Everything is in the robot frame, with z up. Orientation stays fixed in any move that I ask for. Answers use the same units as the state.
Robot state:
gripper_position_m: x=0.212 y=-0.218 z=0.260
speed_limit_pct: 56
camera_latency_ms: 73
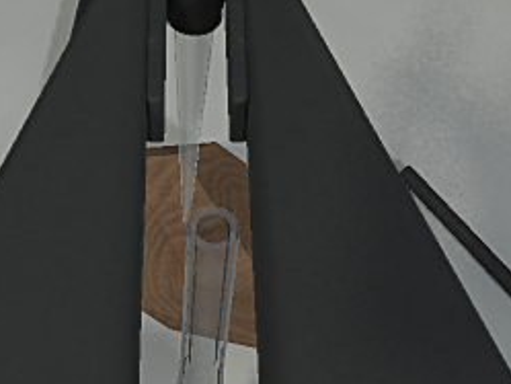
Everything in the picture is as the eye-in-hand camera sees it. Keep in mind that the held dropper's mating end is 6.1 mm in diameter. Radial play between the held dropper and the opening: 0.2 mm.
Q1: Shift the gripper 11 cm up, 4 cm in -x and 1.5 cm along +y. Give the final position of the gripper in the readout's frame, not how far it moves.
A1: x=0.172 y=-0.203 z=0.370
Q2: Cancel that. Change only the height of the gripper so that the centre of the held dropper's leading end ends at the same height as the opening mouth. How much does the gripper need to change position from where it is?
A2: x=0.000 y=0.000 z=-0.012
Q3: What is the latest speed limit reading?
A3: 56%
